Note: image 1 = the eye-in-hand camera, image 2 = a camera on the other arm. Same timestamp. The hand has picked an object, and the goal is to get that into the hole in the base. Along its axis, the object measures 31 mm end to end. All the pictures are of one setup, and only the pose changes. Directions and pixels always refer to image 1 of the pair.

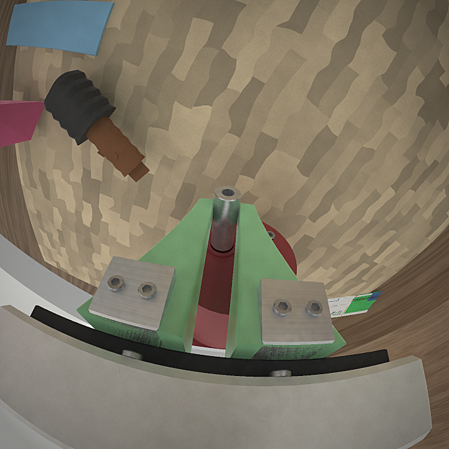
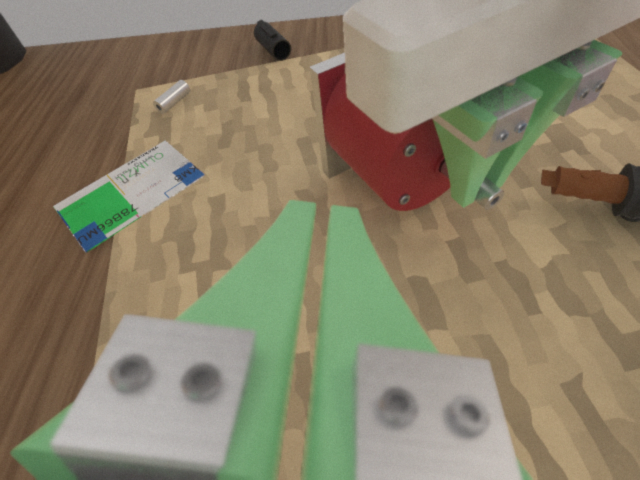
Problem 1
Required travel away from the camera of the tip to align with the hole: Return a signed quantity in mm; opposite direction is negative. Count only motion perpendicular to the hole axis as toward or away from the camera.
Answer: 0.0

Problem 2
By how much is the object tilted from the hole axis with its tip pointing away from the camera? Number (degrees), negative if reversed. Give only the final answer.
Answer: 0.2

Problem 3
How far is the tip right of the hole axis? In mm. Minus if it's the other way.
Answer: -0.1

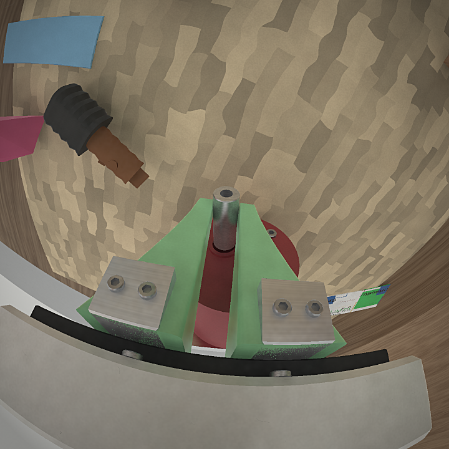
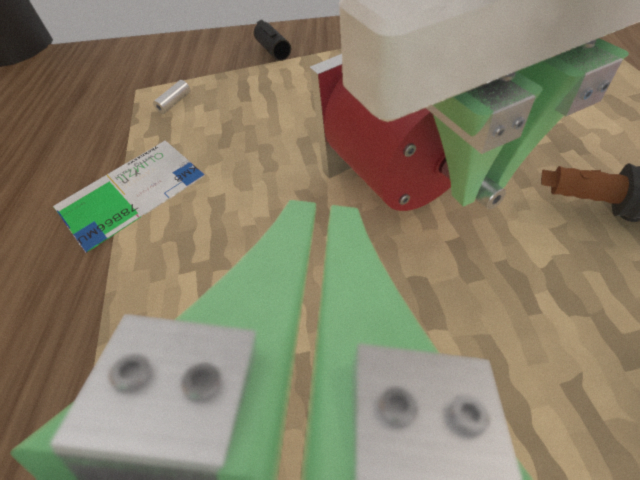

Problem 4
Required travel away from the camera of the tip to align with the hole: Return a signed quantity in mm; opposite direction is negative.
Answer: 0.2

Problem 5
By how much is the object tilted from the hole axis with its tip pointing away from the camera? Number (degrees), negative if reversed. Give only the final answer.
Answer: 3.6

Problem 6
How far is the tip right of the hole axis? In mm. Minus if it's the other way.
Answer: 0.2

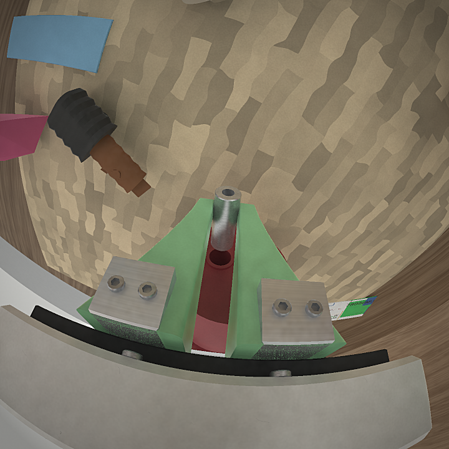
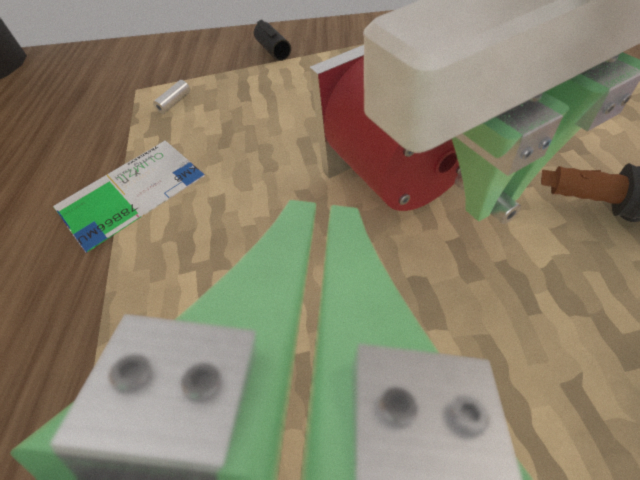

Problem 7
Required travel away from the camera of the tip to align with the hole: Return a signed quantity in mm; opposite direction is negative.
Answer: 0.0

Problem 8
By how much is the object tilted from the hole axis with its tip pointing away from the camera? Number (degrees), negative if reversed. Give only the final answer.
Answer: 0.0

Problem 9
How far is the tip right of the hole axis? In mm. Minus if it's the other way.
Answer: 0.0

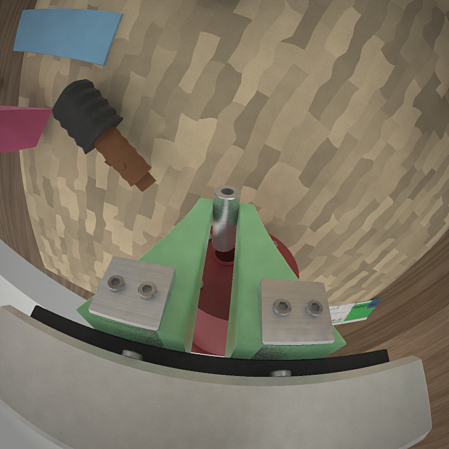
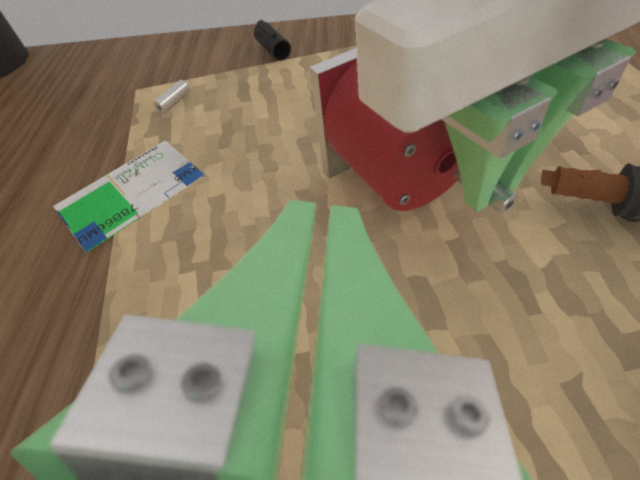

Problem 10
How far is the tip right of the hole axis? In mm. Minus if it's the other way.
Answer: -2.5

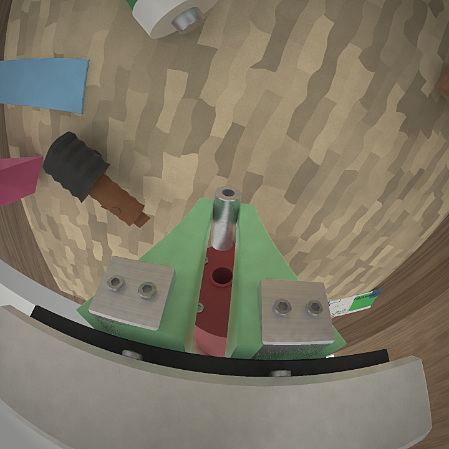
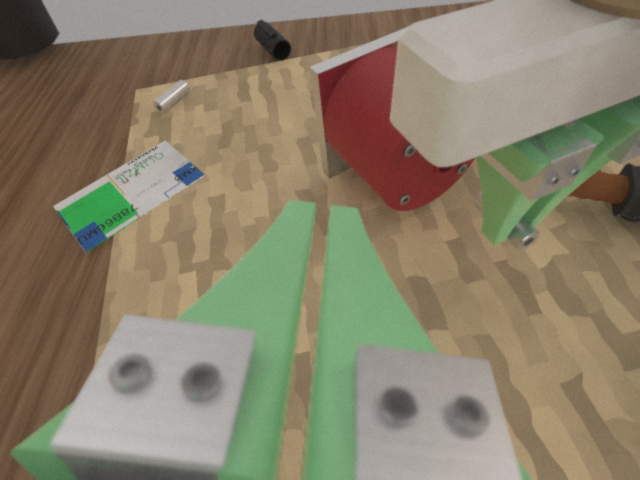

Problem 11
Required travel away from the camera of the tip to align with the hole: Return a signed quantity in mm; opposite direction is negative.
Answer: -3.1

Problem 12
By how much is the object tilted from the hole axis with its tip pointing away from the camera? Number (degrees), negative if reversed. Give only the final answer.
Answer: 0.7
